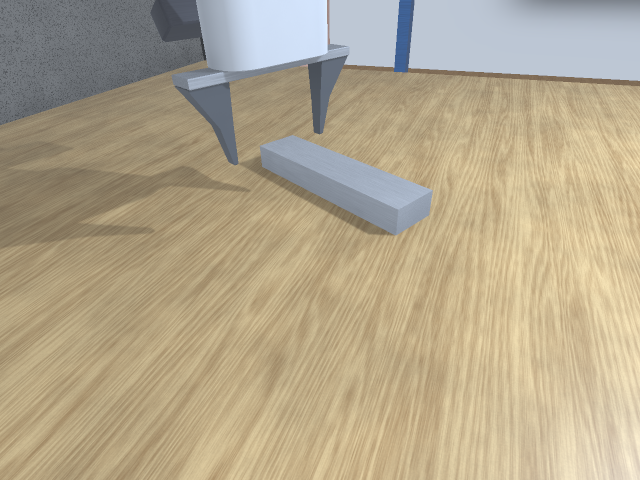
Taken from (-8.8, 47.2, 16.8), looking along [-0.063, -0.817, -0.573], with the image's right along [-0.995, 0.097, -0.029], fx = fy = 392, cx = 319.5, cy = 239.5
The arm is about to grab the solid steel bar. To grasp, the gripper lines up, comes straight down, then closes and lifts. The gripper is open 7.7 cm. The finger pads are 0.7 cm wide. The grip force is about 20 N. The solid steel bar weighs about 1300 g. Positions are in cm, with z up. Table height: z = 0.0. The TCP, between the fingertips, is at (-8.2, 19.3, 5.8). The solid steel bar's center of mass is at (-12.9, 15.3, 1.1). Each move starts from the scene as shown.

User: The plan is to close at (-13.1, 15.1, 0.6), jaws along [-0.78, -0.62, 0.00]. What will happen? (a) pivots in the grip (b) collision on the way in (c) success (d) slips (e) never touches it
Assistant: c

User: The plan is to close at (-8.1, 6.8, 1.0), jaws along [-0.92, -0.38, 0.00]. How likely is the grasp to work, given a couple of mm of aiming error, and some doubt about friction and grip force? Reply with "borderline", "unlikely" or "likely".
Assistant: unlikely

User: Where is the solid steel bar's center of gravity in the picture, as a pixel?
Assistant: (335, 176)

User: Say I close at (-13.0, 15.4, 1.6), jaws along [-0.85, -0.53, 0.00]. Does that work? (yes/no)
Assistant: yes

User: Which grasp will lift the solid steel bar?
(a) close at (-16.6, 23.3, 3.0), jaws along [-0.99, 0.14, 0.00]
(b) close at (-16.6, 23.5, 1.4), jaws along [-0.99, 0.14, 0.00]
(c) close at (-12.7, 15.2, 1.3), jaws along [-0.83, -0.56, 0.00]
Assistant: (c)

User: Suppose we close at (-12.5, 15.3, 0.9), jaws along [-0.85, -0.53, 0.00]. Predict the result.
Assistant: It's held firmly, and lifts cleanly.

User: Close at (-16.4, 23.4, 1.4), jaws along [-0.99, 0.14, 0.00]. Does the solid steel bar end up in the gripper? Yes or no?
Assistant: No

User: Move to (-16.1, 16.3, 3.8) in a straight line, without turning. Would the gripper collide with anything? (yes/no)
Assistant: no

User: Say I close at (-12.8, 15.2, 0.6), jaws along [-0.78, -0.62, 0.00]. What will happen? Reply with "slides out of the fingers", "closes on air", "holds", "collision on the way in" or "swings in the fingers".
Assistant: holds

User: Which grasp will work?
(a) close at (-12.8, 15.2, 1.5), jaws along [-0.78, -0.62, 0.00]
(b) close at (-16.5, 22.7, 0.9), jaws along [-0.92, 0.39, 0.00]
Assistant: (a)
